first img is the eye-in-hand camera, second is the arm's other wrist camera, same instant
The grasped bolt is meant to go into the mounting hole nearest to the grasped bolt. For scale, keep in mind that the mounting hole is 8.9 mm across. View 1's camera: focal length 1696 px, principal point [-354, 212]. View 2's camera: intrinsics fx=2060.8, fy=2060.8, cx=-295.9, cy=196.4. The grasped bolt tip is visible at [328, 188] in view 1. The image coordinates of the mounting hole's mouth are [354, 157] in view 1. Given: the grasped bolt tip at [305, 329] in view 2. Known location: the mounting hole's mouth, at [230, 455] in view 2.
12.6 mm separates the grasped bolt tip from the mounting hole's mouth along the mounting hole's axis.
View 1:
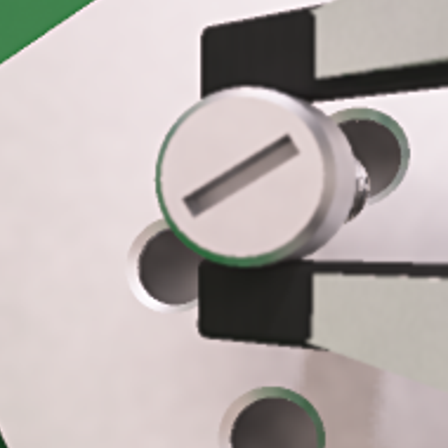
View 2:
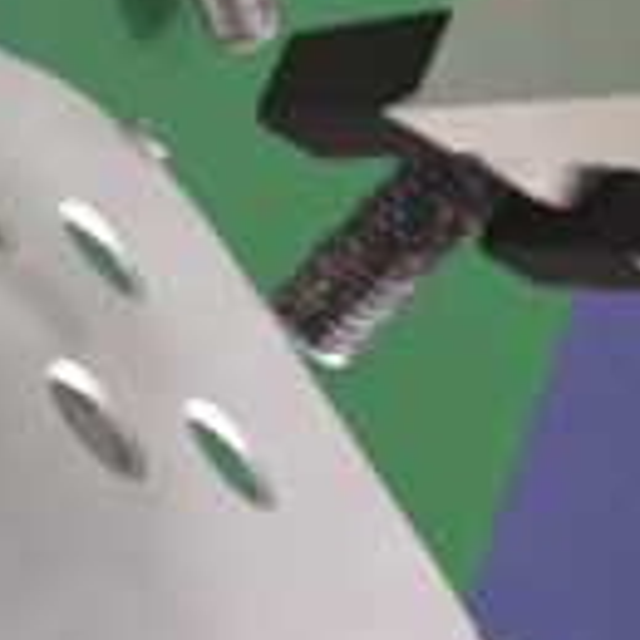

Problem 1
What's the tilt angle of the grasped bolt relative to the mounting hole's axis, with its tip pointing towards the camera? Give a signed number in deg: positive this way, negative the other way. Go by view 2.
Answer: -8

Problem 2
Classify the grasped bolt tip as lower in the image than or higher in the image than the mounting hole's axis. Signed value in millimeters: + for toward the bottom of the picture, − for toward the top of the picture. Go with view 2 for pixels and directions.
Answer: -4.4

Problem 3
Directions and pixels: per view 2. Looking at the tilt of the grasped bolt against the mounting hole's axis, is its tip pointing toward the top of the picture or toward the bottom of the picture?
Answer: Down

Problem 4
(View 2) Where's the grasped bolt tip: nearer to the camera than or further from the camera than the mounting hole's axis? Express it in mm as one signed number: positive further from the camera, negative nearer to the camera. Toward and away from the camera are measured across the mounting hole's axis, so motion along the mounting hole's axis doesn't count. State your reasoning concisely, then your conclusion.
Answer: View 2: tip at [305, 329], mounting hole at [230, 455]
View 1: tip at [328, 188], mounting hole at [354, 157]
Let g be the gap along the axis, d the offset away from view 2's camera, and s the offset downward in view 2
s ≈ -4.4 mm
In view 2 it looks 10.5 mm out along the axis: 0.95 g + 0.3 d = 10.5
In view 1 it looks -0.4 mm out along the axis: 0.35 g + 0.93 d + 0.12 s = -0.4
Solving: g = 12.5 mm, d = -4.6 mm
=> -4.6

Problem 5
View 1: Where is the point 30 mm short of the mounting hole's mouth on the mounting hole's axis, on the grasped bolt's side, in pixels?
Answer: [264, 77]

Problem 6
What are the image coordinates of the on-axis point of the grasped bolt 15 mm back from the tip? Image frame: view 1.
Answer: [284, 182]

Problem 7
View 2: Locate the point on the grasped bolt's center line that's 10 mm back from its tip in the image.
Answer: [391, 238]

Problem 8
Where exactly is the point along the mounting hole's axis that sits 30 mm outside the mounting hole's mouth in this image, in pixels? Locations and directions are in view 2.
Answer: [536, 229]

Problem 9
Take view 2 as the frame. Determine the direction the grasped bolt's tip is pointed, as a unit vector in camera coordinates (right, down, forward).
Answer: [-0.51, 0.71, 0.48]

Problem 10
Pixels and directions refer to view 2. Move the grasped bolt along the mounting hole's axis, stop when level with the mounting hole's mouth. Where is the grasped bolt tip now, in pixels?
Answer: [181, 422]

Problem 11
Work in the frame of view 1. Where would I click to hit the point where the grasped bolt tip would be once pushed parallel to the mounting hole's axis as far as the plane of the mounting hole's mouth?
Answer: [363, 216]

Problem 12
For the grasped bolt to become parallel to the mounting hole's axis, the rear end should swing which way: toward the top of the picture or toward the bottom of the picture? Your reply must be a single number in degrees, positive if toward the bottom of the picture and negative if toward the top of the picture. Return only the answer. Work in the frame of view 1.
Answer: -11

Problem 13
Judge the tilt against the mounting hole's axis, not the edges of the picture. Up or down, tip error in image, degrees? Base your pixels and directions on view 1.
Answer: Up 11°
